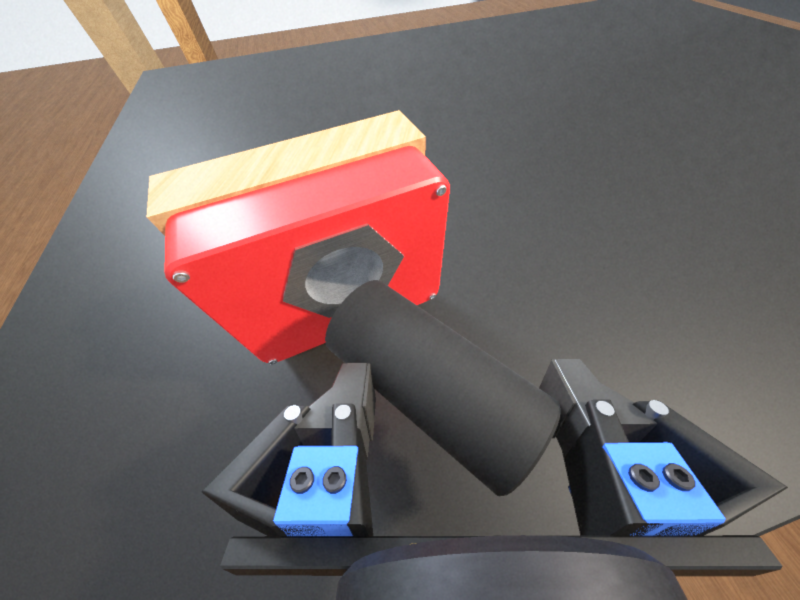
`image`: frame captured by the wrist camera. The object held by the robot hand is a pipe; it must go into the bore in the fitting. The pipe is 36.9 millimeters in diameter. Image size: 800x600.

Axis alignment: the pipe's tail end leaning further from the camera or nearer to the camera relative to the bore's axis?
Further
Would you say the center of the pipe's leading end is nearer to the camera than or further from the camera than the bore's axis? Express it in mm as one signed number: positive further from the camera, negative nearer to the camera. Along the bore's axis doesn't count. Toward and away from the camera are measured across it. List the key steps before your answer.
Leading end at (358, 316), bore at (346, 278)
Gap along the axis ≈ 20.1 mm
Pushed straight in, it lands at (343, 283)
Its miss has a component of 4.1 px further from the camera
Scale that way ≈ 1.37 px/mm
Offset = 4.1 / 1.37 = 3.0 mm
Answer: 3.0
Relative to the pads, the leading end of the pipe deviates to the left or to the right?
Left
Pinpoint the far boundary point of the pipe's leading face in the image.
(365, 333)
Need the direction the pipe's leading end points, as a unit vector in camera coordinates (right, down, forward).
[-0.77, -0.53, 0.36]
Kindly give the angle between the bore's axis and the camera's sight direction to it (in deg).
50 degrees
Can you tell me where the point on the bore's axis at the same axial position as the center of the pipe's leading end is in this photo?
(360, 311)
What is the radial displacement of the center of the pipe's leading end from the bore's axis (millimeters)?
3.6 mm
